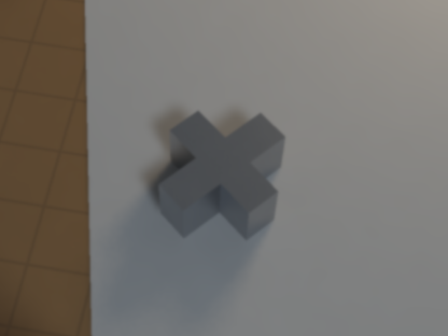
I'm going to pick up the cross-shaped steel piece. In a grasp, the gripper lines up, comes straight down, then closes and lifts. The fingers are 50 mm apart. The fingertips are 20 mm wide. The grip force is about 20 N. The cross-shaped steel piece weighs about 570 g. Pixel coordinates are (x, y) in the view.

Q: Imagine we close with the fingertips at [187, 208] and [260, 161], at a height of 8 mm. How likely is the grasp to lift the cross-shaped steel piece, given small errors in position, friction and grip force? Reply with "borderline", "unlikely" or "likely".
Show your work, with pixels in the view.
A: Way in: a finger hits the cross-shaped steel piece at [262, 118].
Answer: unlikely
